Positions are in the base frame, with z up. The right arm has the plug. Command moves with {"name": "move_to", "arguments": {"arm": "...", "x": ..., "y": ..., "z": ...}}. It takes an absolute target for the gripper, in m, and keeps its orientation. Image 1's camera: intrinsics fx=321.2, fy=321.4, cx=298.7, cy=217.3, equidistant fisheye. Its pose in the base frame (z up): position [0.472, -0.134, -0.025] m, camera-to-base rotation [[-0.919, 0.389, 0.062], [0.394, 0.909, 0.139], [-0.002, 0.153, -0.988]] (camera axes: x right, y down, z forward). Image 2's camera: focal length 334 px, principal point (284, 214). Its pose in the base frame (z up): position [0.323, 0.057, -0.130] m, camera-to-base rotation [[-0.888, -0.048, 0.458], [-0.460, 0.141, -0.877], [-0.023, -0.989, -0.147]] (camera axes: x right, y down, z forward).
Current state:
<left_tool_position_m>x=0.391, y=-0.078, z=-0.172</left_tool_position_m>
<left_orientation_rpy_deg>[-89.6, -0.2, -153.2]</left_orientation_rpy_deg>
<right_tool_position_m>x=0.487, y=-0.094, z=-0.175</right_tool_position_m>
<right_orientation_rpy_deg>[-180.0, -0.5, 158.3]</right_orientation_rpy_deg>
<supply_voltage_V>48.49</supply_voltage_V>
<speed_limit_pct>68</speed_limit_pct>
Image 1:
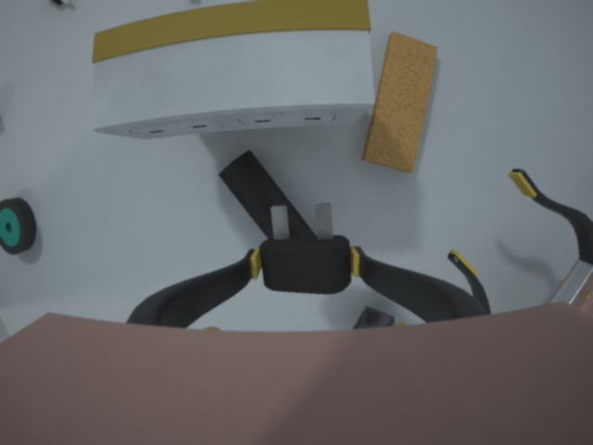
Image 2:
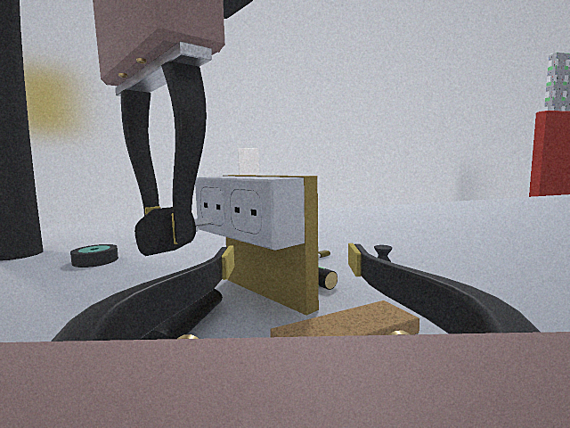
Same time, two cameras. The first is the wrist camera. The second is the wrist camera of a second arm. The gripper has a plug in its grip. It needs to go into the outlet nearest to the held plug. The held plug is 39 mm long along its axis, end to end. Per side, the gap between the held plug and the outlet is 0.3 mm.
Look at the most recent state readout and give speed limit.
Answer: 68%
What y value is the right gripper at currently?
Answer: -0.094 m
